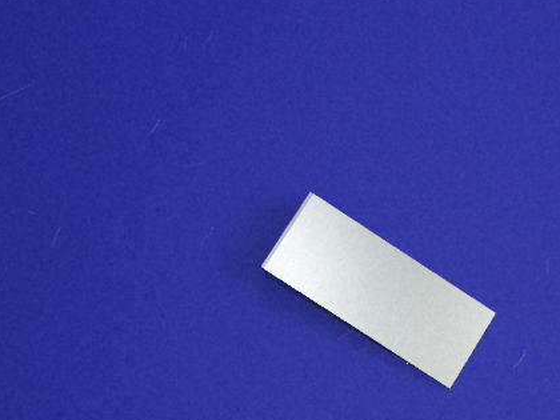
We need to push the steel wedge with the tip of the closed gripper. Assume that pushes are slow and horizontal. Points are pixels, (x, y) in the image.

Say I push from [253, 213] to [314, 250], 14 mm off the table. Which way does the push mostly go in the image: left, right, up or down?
right

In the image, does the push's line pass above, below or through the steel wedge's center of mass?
Through it

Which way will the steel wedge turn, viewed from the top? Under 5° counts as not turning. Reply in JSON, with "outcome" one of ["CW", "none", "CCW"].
{"outcome": "none"}
